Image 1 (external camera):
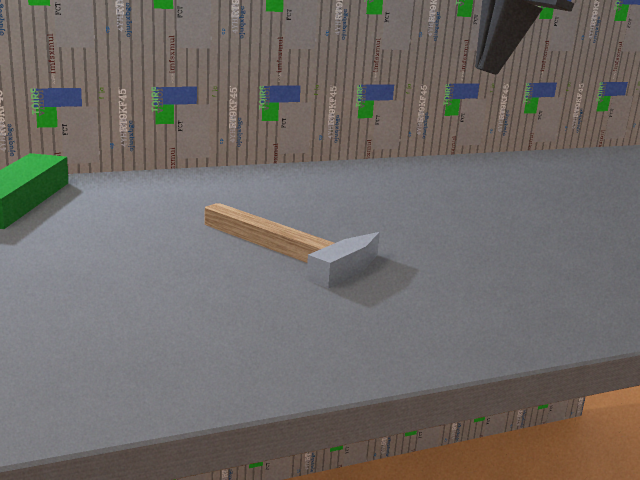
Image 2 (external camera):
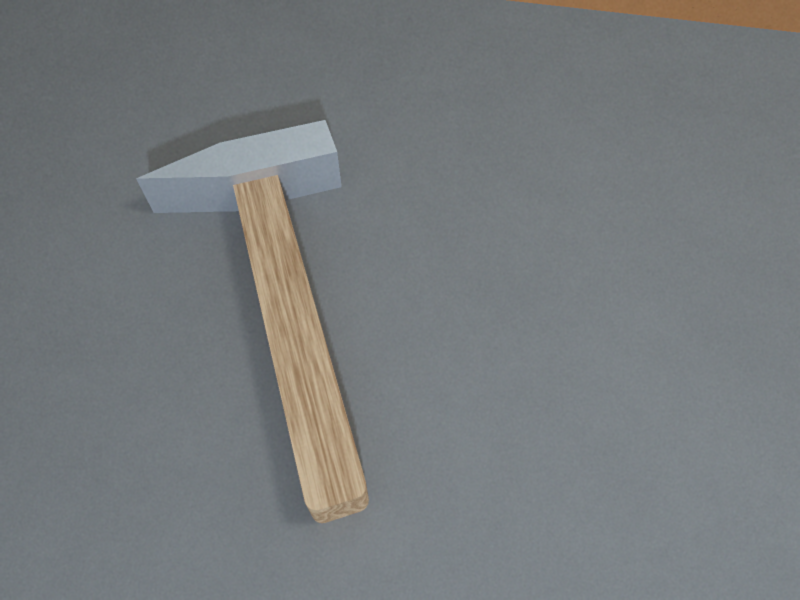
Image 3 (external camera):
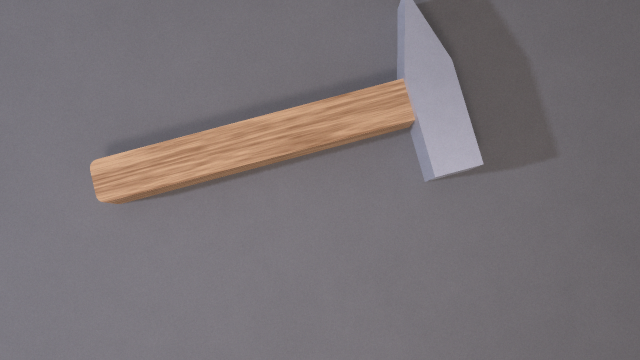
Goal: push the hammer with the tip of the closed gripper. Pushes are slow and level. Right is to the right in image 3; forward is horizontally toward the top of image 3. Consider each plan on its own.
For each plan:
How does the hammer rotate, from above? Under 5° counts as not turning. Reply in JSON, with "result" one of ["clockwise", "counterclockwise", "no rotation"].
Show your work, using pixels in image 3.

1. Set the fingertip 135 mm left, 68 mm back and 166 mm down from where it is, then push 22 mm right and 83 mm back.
Center of mass: [413, 106]
Path: [262, 77] to [307, 250]
Looking along the push, its line passes 66 mm right of the center of mass.
Pushing on the right turns it counterclockwise.
Answer: {"result": "counterclockwise"}

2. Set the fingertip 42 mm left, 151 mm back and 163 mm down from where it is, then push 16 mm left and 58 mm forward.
Center of mass: [413, 106]
Path: [459, 252] to [422, 128]
Looking along the push, its line passes 2 mm right of the center of mass.
That leaves almost no lever to turn it.
Answer: {"result": "no rotation"}

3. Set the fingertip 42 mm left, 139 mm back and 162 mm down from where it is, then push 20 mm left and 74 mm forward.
Center of mass: [413, 106]
Path: [458, 225] to [412, 68]
Looking along the push, its line passes 5 mm right of the center of mass.
Pushing on the right turns it counterclockwise.
Answer: {"result": "counterclockwise"}
